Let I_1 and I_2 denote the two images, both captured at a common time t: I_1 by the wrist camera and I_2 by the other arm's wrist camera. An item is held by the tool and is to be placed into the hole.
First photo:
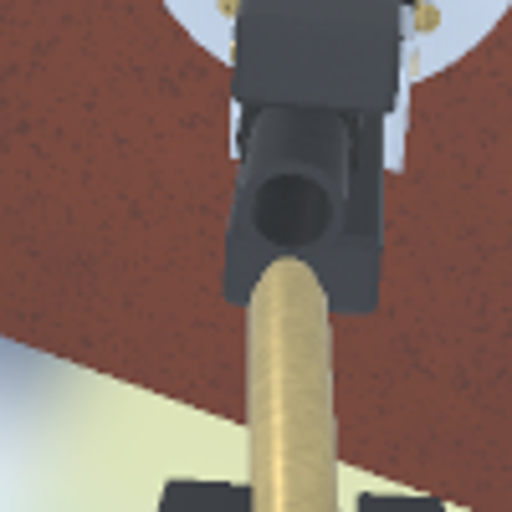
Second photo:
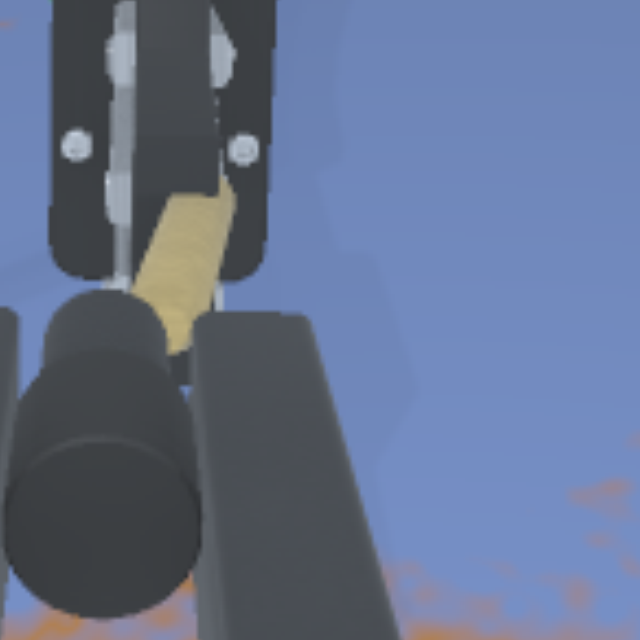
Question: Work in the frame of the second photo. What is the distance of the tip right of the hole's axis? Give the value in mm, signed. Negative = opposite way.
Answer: 4.8

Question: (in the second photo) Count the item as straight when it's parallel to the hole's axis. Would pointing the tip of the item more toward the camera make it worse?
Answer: Yes

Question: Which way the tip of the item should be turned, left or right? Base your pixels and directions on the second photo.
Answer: It should be turned to the right.

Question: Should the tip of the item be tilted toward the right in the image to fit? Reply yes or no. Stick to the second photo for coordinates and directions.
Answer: yes

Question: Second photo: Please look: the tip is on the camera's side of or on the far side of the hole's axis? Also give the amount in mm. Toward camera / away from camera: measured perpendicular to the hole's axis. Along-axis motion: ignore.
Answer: 0.4 mm to the far side
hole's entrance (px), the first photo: [291, 211]
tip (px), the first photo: [288, 278]
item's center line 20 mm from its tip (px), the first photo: [291, 412]
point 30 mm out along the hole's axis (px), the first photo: [272, 371]
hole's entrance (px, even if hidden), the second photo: [105, 347]
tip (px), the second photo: [161, 328]
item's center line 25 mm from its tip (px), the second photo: [184, 256]
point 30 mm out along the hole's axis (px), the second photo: [108, 235]
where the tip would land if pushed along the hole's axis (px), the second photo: [162, 350]
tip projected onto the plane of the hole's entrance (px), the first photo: [290, 254]
